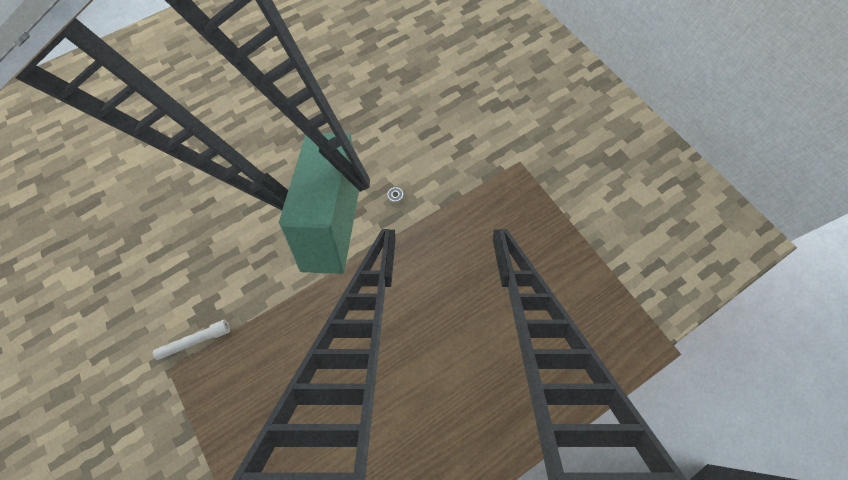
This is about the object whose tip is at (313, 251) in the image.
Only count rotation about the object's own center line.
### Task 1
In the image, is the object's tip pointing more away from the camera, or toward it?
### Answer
toward
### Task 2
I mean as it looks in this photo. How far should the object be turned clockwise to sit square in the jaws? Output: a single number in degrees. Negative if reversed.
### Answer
-32
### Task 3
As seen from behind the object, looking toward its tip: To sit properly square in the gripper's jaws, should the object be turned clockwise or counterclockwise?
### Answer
clockwise
